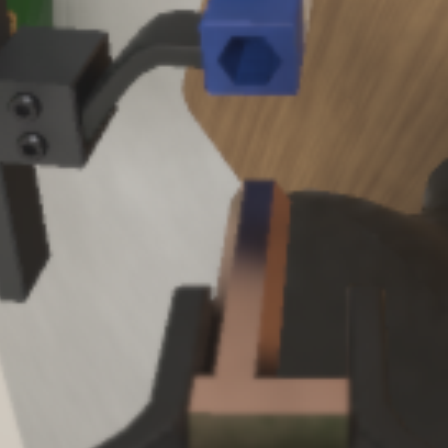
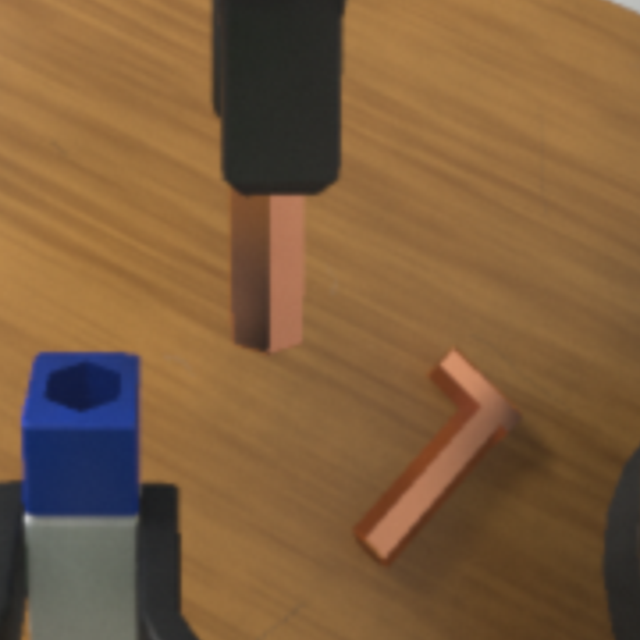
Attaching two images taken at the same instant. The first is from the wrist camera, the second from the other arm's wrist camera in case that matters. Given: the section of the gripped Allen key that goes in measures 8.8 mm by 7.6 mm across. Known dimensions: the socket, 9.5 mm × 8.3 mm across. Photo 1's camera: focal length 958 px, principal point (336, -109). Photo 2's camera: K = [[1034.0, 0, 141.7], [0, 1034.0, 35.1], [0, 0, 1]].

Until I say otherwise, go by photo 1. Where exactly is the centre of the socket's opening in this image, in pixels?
(249, 61)
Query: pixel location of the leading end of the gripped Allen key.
(261, 198)
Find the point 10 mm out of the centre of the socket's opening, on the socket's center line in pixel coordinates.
(239, 103)
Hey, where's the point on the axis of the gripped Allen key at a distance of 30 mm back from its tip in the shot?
(239, 371)
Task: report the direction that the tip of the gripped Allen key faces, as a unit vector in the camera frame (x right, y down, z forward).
[0.01, -0.38, 0.92]
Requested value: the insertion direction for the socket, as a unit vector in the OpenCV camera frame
[0.05, -0.40, 0.91]
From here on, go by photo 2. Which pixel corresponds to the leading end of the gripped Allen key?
(265, 336)
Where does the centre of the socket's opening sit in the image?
(83, 385)
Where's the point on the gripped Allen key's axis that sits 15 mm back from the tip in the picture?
(265, 210)
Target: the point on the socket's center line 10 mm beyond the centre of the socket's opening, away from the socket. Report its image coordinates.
(81, 305)
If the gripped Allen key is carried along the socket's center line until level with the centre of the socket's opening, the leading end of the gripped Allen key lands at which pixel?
(264, 379)
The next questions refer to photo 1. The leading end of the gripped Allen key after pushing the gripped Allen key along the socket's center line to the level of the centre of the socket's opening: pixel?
(265, 173)
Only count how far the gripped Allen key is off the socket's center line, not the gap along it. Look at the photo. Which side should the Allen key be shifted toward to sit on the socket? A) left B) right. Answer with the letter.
A
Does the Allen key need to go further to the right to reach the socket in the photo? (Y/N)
N
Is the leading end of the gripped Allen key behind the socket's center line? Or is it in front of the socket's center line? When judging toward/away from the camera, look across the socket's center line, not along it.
Behind
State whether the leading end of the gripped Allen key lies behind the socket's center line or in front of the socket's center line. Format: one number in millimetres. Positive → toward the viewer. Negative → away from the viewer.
-19.5
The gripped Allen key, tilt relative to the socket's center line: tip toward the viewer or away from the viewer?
Away
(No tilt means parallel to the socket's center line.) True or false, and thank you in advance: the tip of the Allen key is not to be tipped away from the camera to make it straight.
True
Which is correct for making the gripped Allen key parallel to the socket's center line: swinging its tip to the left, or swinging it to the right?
Right
